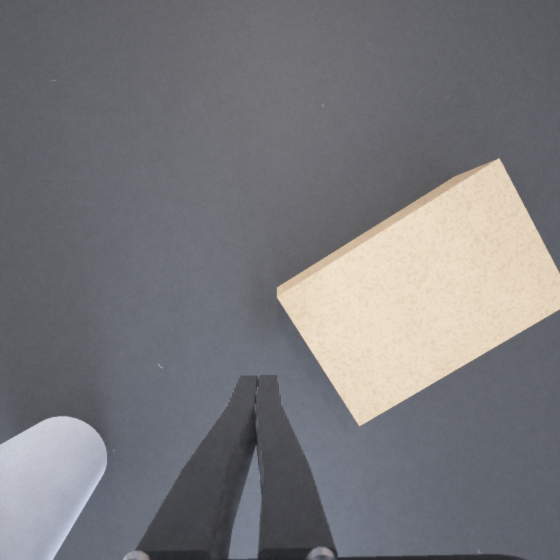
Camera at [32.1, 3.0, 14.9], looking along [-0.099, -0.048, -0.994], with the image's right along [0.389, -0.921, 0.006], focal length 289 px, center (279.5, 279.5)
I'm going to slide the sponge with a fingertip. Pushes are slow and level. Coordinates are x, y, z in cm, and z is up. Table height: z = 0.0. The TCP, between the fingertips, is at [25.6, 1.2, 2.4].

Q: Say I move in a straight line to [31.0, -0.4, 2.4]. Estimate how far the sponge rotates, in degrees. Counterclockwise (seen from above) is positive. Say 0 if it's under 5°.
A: -16

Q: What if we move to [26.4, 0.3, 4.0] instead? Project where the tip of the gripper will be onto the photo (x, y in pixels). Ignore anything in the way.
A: [285, 405]
